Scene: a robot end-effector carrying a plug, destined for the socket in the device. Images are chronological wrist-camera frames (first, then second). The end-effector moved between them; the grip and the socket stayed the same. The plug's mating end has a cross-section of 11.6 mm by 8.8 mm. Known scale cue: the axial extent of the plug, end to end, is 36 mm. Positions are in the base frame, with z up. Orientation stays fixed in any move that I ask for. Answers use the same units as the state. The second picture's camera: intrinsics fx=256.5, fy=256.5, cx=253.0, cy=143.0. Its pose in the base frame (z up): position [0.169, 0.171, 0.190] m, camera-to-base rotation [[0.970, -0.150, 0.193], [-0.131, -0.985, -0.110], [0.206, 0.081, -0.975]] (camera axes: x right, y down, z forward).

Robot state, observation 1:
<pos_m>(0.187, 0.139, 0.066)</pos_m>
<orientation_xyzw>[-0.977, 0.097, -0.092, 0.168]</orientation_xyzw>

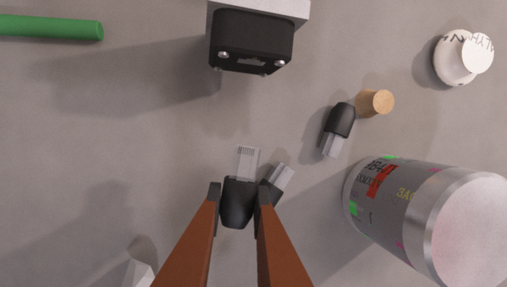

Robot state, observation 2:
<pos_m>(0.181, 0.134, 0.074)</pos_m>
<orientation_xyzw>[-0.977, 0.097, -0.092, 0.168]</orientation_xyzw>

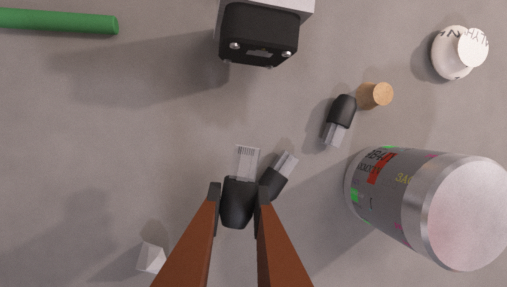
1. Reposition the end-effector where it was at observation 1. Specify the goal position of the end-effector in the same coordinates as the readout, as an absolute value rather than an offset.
(0.187, 0.139, 0.066)
